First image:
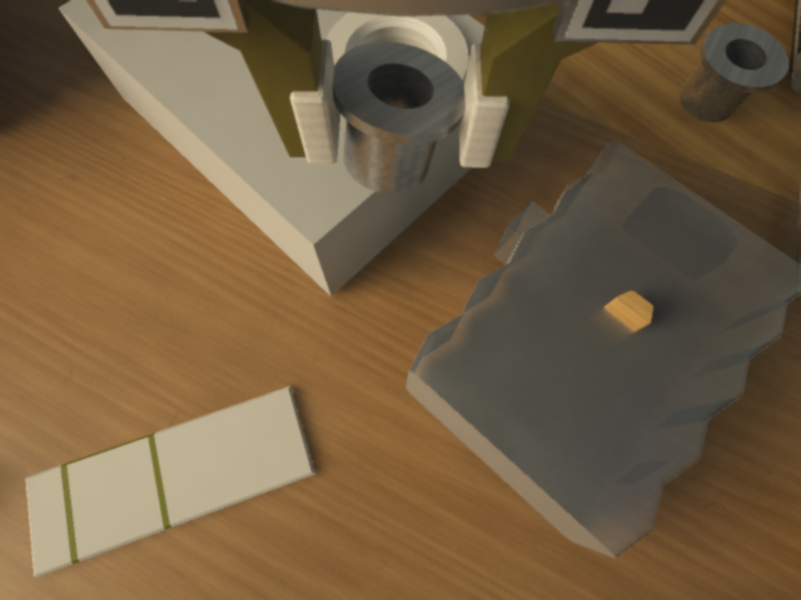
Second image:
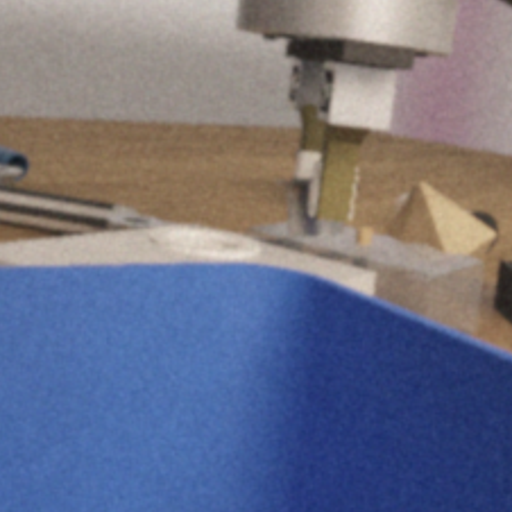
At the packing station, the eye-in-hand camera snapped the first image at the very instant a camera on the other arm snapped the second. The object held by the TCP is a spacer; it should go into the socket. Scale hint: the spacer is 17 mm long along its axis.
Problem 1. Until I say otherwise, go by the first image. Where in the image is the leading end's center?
[386, 160]
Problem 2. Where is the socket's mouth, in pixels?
[395, 53]
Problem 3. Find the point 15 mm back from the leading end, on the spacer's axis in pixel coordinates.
[398, 96]
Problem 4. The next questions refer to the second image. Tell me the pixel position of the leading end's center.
[316, 234]
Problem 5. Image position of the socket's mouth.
[204, 239]
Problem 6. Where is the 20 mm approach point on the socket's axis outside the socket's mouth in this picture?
[213, 172]
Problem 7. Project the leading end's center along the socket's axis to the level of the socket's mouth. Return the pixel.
[314, 251]
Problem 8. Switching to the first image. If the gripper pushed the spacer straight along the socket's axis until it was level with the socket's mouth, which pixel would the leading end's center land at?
[386, 175]
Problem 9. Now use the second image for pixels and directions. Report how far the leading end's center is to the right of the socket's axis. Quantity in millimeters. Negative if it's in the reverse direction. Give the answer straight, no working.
33.1
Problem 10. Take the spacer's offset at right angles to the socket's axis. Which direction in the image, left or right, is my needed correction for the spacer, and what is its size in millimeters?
Left, 33.1 mm
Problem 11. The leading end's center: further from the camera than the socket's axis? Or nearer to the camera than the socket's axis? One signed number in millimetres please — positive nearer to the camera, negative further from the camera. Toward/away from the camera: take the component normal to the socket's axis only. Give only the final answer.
-4.1
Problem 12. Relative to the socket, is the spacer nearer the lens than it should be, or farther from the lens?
Farther
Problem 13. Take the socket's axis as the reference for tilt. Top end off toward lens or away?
away
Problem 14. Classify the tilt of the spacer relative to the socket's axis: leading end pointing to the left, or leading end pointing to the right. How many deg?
Right, 10 degrees
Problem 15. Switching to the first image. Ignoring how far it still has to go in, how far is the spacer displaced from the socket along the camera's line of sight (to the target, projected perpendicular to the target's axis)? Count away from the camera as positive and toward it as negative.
-33.3 mm
